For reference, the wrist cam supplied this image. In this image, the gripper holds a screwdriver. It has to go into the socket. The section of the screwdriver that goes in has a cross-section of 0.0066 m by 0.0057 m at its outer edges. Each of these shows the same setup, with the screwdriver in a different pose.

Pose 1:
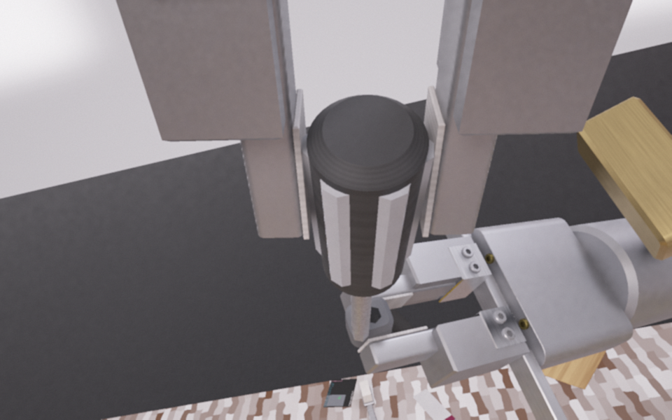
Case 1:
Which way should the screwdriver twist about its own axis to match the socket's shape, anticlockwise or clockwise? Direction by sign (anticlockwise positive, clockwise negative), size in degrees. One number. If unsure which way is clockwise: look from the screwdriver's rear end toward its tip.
-0.3

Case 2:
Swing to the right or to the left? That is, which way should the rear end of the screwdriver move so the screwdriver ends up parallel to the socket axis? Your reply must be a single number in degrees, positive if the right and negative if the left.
0.0

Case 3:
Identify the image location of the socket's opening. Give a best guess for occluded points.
[372, 314]

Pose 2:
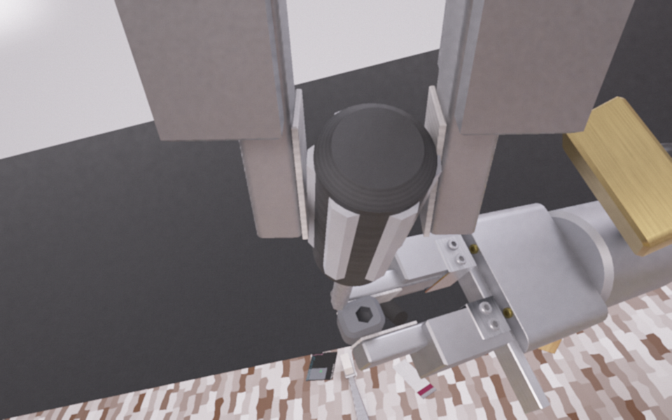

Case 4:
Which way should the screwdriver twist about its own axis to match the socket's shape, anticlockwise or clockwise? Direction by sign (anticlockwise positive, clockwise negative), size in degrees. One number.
-0.4

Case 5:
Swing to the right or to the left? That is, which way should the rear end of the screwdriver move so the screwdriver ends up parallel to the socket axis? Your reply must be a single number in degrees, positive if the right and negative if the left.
-2.1

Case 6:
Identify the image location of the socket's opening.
[364, 314]

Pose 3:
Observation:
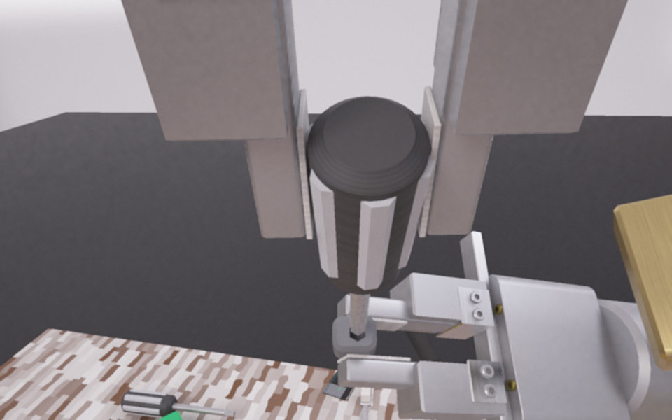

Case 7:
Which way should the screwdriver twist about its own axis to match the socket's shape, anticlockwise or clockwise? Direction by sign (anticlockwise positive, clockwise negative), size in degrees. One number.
0.0

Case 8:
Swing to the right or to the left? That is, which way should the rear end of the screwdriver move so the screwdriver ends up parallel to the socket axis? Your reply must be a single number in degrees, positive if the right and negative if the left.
0.0

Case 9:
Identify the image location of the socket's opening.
[357, 332]

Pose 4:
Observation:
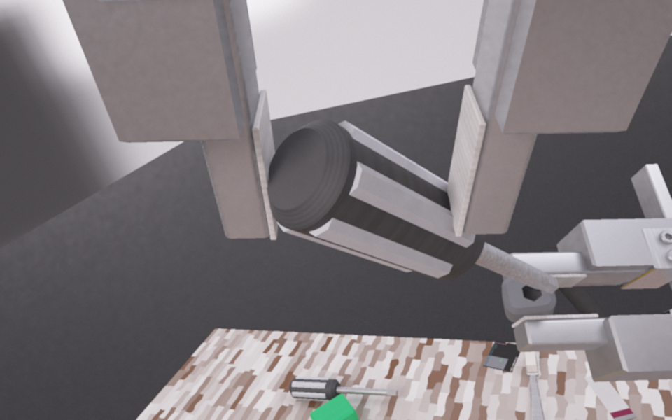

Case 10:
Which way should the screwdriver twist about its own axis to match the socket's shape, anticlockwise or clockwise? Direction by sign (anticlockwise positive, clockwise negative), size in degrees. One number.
1.3

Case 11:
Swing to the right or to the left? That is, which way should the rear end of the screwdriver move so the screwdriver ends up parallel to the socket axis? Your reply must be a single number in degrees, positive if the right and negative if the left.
22.3

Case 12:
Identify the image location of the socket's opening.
[531, 291]
